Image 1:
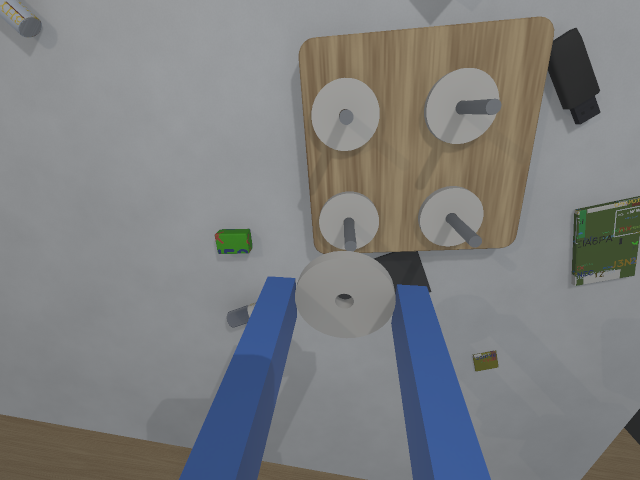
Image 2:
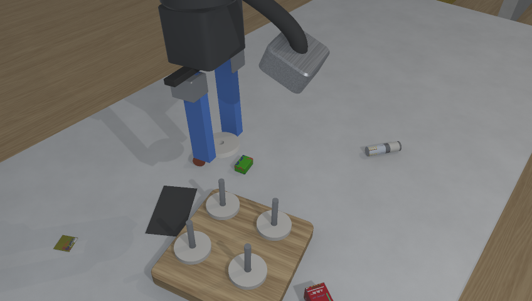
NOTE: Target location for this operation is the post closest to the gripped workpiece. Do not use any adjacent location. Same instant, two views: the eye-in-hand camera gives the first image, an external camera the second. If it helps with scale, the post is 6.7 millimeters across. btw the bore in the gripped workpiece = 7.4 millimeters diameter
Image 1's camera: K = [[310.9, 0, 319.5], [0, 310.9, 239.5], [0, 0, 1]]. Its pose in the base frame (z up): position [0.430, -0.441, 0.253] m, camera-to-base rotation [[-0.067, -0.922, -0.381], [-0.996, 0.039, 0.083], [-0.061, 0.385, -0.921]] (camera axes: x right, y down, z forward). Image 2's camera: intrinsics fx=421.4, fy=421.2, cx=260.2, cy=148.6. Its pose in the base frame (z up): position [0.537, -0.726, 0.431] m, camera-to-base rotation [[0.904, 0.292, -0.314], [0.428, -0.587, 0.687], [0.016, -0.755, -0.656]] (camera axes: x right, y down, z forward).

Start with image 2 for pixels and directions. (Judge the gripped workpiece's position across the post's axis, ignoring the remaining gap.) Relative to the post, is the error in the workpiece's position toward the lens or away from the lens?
Away from the lens
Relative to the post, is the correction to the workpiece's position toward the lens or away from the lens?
Toward the lens
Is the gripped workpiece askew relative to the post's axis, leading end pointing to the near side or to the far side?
Near side
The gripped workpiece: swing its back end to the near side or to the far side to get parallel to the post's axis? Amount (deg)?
5 degrees to the near side
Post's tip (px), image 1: [350, 246]
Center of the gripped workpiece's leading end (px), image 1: [344, 292]
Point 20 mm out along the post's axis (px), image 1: [351, 262]
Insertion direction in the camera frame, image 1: [0.06, -0.38, 0.92]
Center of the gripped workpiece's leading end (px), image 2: [221, 147]
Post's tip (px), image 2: [221, 180]
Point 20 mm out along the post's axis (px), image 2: [220, 167]
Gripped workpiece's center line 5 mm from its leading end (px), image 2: [220, 143]
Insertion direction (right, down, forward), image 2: [-0.02, 0.76, 0.66]
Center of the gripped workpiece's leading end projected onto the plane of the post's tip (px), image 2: [222, 178]
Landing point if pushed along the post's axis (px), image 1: [343, 246]
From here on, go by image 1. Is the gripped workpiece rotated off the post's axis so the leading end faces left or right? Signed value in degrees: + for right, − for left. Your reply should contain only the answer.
3
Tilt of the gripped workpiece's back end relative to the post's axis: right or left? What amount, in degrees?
3 degrees left
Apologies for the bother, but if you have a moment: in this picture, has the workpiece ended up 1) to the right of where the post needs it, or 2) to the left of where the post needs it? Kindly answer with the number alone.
2
